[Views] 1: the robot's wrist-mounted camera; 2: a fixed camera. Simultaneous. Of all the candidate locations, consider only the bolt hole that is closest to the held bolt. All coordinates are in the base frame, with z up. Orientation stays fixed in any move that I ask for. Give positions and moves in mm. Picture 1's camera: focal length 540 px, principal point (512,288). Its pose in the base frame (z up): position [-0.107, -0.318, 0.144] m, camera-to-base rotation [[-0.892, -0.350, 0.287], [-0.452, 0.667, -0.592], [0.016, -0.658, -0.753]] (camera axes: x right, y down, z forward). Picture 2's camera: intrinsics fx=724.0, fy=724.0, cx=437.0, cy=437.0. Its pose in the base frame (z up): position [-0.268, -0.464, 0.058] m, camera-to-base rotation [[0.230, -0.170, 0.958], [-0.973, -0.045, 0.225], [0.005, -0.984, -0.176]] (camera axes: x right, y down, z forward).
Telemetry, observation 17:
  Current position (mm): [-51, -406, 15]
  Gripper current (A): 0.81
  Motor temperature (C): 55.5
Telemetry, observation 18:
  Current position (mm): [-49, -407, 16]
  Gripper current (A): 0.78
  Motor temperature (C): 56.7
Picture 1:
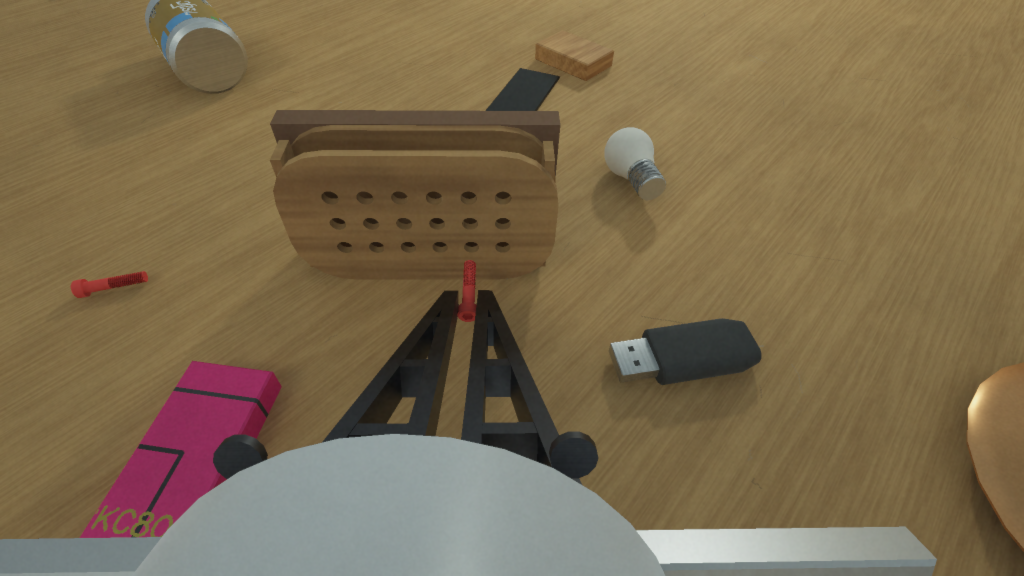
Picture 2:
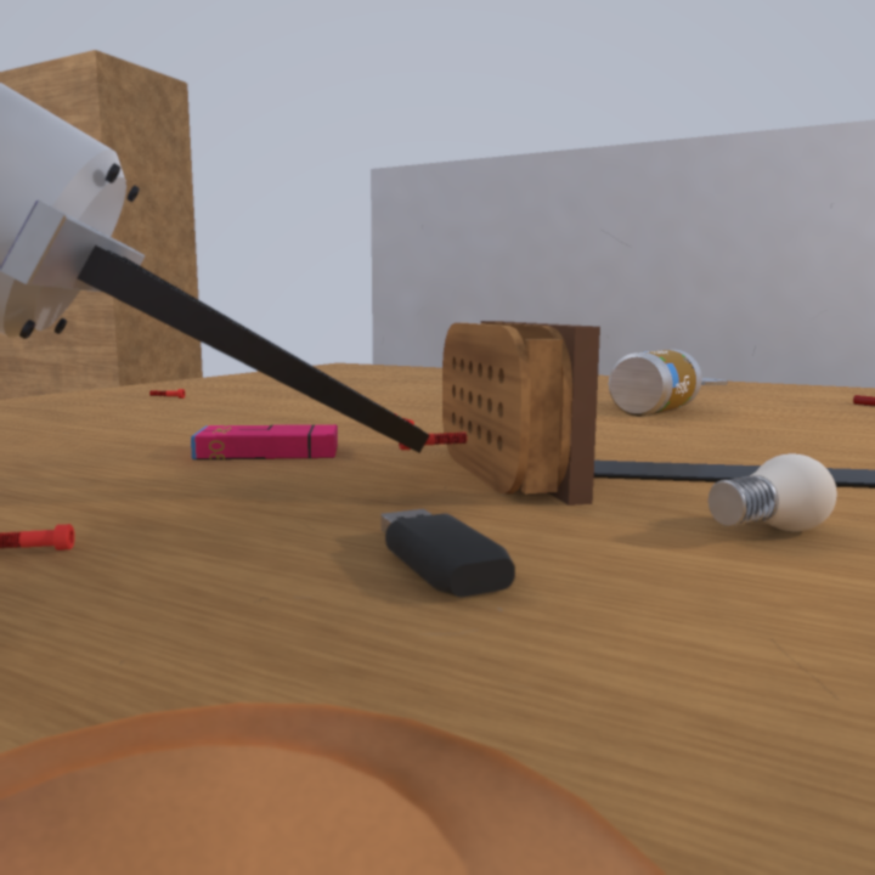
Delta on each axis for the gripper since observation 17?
[2, -1, 1]

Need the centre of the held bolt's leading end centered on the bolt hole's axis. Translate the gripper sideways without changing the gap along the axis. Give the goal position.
[-49, -407, 16]
